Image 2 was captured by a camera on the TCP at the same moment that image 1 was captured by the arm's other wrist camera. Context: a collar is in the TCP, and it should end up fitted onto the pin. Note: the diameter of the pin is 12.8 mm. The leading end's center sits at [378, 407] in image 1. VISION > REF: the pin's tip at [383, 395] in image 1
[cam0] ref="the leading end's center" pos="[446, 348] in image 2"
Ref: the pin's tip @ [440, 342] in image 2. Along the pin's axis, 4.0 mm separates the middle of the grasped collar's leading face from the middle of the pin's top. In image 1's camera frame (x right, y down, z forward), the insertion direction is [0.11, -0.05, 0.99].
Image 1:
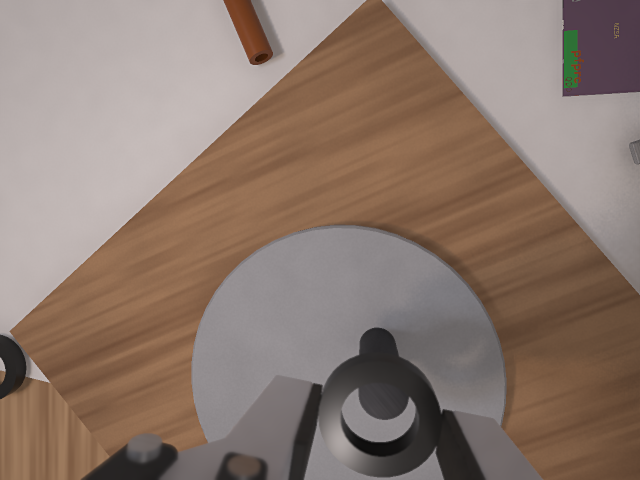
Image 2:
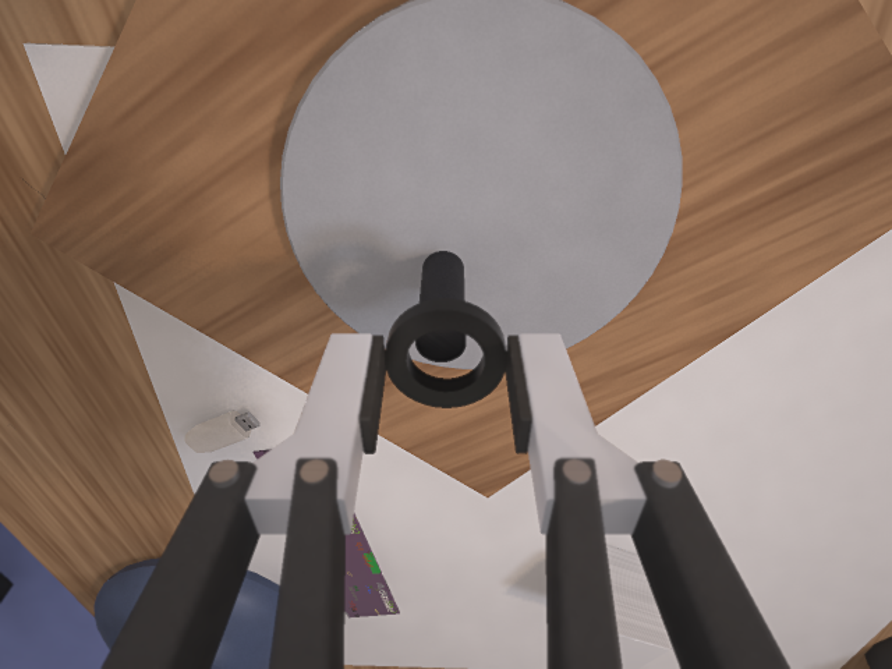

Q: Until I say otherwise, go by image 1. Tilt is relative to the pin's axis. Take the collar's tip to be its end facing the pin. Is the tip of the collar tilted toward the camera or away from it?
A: toward

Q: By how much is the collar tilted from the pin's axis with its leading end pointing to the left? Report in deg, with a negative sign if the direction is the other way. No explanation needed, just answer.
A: 0

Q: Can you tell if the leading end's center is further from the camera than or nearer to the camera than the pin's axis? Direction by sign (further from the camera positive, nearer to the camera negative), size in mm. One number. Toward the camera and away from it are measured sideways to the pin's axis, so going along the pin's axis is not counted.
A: 1

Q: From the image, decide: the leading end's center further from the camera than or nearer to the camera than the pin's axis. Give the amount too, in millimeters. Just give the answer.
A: 1 mm further
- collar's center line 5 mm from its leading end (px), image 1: [379, 419]
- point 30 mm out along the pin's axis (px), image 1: [393, 476]
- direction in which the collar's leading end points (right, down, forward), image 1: [0.10, -0.09, 0.99]
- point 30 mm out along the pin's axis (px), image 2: [437, 433]
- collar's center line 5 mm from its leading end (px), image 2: [445, 361]
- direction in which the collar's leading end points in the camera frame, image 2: [0.03, -0.54, 0.84]
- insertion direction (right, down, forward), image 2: [0.01, -0.58, 0.82]
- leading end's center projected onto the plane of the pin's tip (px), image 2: [446, 338]
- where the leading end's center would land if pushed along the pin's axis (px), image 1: [377, 399]
